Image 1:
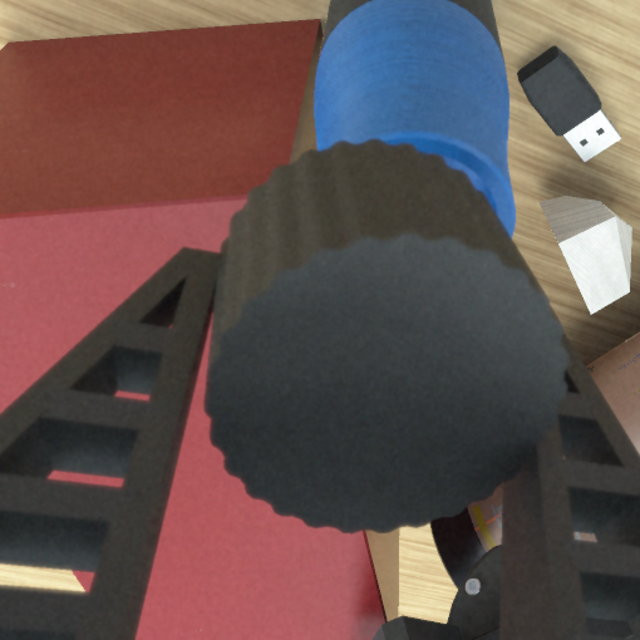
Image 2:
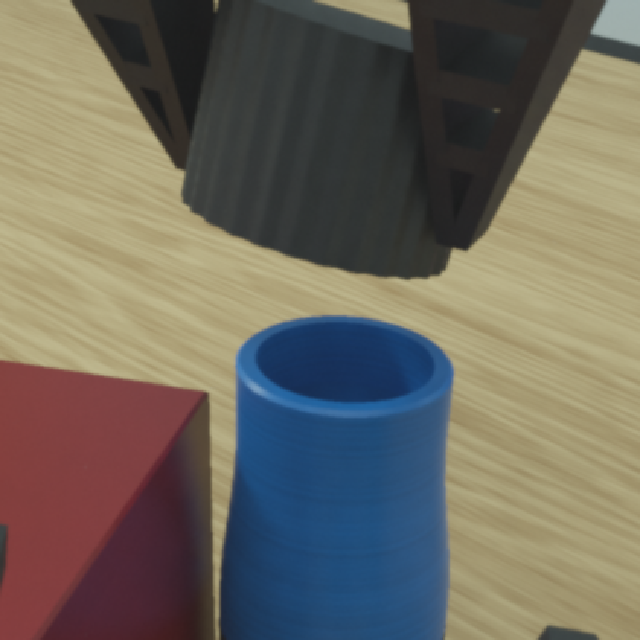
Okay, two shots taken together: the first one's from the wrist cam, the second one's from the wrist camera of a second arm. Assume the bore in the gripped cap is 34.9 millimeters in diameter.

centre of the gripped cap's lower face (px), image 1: [367, 274]
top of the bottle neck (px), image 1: [414, 224]
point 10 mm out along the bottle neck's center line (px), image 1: [414, 262]
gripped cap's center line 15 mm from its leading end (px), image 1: [380, 330]
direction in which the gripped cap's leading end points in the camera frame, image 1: [-0.23, -0.46, 0.86]
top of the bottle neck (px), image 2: [345, 359]
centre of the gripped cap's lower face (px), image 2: [316, 230]
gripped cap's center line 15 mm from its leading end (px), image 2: [341, 128]
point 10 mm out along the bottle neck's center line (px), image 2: [348, 298]
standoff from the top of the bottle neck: 18.0 mm
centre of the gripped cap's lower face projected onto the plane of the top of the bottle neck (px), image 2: [313, 340]
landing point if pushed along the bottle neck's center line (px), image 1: [371, 202]

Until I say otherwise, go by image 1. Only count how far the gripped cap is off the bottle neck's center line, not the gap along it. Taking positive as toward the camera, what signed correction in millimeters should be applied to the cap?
-4.0 mm

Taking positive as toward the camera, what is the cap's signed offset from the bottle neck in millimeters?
+4.0 mm

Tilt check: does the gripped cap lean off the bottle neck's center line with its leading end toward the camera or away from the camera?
away

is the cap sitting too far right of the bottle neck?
no

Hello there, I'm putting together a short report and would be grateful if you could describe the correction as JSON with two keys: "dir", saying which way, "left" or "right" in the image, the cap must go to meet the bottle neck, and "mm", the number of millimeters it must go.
{"dir": "right", "mm": 6.9}

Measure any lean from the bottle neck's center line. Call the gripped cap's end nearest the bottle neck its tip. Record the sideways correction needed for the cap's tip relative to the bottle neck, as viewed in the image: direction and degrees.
Right, 8°

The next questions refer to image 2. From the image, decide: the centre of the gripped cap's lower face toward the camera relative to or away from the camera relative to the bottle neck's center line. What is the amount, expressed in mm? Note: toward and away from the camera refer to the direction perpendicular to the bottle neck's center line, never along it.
6.1 mm away

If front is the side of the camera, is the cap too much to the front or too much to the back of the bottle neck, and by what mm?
Too much to the back, 6.1 mm.

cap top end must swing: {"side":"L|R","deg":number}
{"side":"L","deg":12}

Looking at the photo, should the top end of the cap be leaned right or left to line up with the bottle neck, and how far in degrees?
Left, 12°
